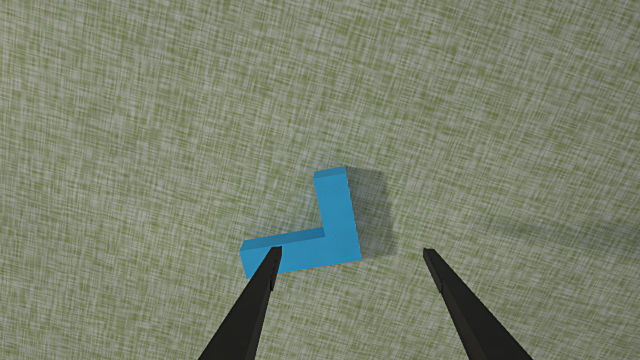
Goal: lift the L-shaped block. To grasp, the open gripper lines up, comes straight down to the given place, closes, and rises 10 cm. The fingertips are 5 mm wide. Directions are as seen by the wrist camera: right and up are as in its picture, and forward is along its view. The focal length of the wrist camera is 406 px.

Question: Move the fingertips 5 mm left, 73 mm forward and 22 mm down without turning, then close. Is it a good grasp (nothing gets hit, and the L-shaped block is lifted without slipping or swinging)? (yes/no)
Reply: no
